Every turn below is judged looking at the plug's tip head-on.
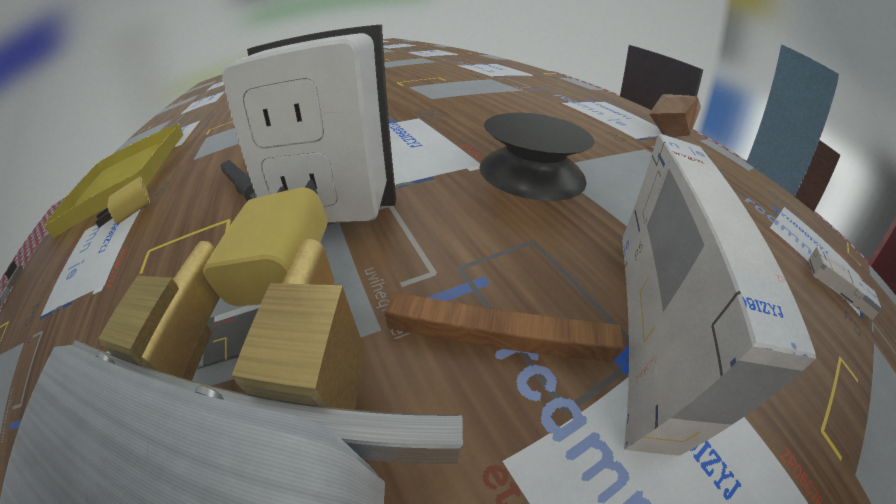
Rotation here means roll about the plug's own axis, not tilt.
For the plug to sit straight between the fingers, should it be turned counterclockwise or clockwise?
Counterclockwise
